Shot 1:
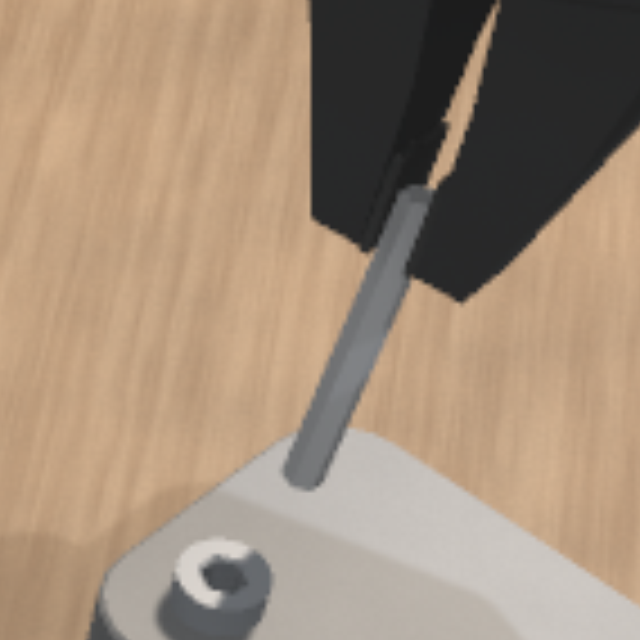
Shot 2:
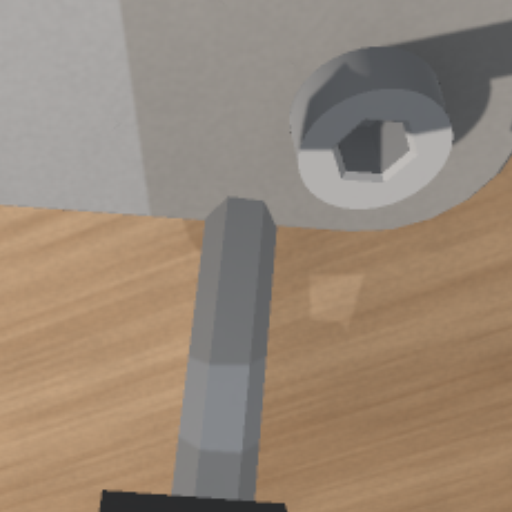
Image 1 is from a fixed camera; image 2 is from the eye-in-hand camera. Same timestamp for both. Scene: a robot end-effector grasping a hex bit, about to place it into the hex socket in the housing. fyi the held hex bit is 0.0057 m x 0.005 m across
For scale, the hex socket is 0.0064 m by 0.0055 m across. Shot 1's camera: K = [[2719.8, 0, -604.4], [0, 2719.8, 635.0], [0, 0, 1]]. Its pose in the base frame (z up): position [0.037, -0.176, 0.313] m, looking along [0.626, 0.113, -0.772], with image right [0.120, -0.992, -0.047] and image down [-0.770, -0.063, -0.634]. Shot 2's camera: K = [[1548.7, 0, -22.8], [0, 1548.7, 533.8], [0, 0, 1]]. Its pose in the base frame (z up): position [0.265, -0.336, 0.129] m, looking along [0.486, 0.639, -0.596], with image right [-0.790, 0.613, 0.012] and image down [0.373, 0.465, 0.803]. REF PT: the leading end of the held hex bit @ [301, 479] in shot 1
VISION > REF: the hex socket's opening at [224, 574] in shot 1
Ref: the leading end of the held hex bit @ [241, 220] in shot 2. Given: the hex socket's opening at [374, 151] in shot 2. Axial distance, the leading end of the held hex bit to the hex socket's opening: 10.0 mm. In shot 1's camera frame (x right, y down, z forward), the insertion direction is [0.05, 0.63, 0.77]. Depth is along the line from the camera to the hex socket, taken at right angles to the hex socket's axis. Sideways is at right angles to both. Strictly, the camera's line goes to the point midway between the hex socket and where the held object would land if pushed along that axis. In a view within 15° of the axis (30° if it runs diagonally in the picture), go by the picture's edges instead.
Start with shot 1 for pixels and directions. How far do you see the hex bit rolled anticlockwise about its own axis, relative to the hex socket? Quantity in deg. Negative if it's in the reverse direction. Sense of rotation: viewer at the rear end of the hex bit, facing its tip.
5
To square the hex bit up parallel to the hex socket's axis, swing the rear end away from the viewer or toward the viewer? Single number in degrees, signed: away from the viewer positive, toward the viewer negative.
-9
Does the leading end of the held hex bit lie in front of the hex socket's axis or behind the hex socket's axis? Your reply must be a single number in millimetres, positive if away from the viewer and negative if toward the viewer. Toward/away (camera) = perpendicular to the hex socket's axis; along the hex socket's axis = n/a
11.3
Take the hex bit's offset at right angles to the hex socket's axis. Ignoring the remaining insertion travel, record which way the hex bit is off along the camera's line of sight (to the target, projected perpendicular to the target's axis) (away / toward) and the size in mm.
Away, 11.3 mm
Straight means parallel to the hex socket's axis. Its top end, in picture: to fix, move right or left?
left
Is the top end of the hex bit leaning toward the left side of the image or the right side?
Right side
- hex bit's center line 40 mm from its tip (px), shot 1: [404, 239]
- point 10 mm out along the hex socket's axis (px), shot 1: [238, 525]
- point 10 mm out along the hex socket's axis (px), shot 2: [395, 232]
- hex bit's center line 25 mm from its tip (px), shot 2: [217, 452]
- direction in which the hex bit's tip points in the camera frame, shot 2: [0.17, -0.78, 0.60]
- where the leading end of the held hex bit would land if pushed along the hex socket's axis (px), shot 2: [227, 138]
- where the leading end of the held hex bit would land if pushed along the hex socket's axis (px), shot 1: [285, 528]
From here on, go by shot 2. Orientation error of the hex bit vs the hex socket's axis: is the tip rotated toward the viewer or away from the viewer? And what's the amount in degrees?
away, 5 deg
